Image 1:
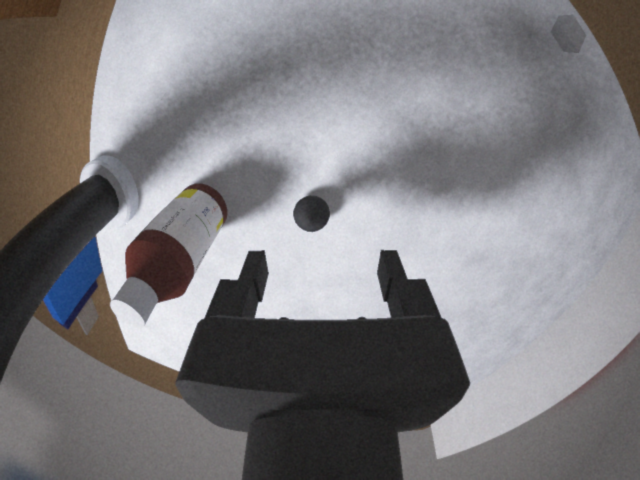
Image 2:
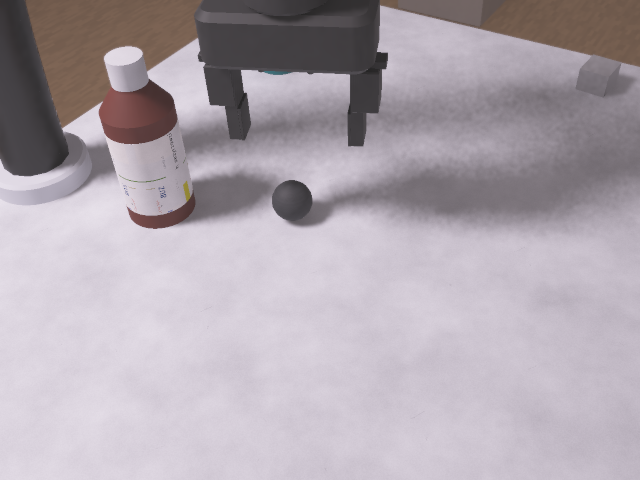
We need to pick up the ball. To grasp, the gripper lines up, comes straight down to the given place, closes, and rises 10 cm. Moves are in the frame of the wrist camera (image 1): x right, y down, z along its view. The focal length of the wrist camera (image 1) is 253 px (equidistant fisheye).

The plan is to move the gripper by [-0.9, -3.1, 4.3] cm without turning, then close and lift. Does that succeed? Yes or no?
No
